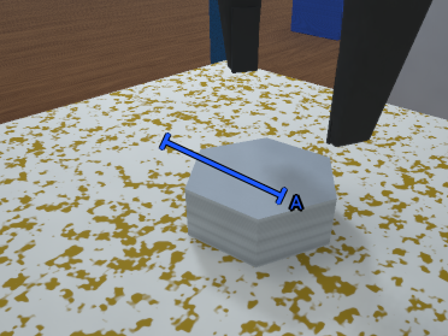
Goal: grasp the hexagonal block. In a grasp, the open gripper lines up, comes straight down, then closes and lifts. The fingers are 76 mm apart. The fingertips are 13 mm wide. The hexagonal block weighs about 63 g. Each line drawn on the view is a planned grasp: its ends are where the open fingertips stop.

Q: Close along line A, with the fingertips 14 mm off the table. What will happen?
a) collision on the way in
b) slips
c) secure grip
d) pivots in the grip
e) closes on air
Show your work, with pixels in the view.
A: Open fingertips: [164, 141] and [281, 195]
Way in: a finger hits the hexagonal block at [293, 173].
Answer: a
